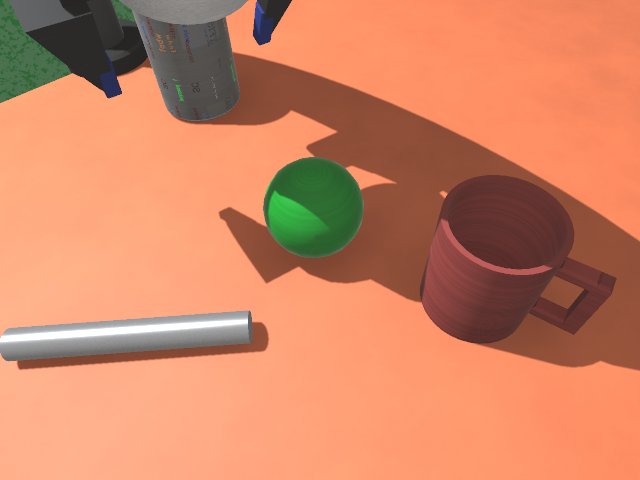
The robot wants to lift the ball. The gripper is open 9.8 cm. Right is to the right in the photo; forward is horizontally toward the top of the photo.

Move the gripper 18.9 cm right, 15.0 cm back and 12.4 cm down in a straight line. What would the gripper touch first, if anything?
The mug
